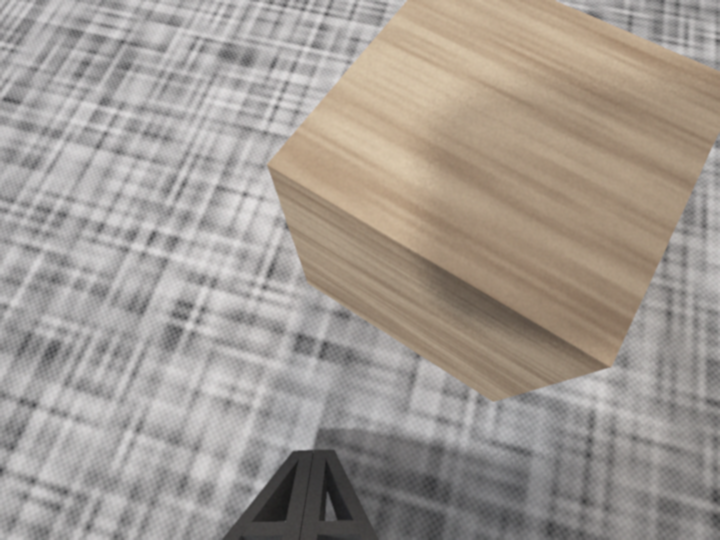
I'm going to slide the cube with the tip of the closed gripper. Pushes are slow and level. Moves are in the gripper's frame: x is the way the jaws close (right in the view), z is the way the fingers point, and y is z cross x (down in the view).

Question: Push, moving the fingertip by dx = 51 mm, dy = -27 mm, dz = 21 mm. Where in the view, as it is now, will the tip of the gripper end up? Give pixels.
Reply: (532, 306)

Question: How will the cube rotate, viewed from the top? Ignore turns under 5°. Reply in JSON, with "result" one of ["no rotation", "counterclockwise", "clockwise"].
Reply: {"result": "counterclockwise"}

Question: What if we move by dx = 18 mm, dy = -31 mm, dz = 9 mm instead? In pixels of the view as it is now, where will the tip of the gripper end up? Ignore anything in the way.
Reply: (399, 308)

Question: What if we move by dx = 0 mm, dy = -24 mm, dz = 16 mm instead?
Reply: (316, 329)

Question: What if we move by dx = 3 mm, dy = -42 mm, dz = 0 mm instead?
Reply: (322, 276)

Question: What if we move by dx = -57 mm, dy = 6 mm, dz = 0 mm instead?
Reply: (48, 493)
